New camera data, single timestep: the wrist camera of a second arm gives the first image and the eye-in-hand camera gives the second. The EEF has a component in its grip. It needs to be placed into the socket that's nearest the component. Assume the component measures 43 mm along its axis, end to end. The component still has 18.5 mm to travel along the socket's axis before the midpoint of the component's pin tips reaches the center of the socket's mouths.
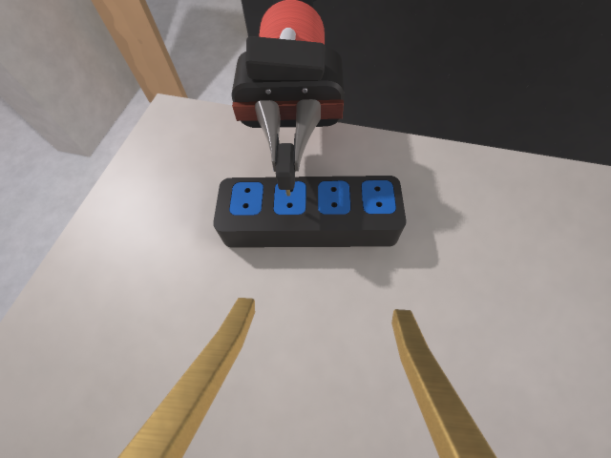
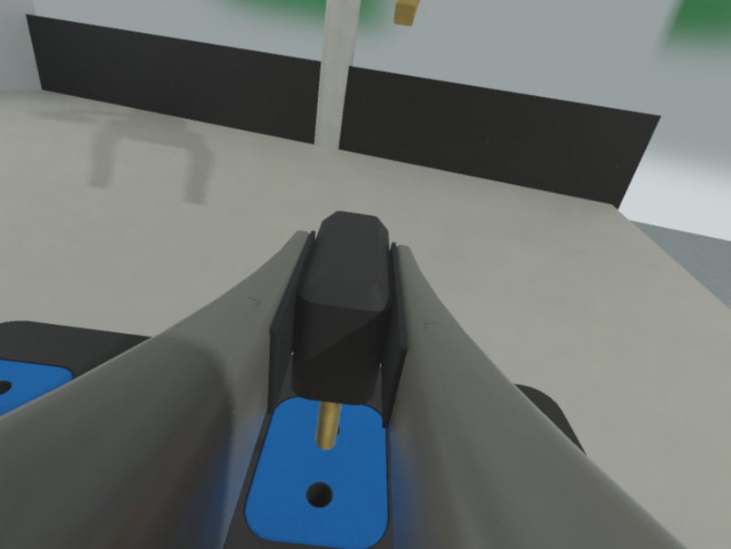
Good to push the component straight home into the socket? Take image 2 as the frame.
Yes. It's lined up and straight, so guide it straight in.
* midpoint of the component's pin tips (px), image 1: [288, 186]
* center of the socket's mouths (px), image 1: [290, 197]
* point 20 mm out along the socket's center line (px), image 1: [288, 186]
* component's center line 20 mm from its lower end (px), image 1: [287, 174]
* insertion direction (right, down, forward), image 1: [0.04, 0.47, 0.88]
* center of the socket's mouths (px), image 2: [324, 459]
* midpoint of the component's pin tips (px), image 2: [329, 408]
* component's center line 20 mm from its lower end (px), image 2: [339, 340]
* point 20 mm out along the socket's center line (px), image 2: [332, 402]
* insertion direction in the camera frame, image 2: [-0.14, 0.88, 0.46]
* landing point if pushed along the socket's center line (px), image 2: [322, 460]
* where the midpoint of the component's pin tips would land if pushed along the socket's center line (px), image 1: [290, 197]
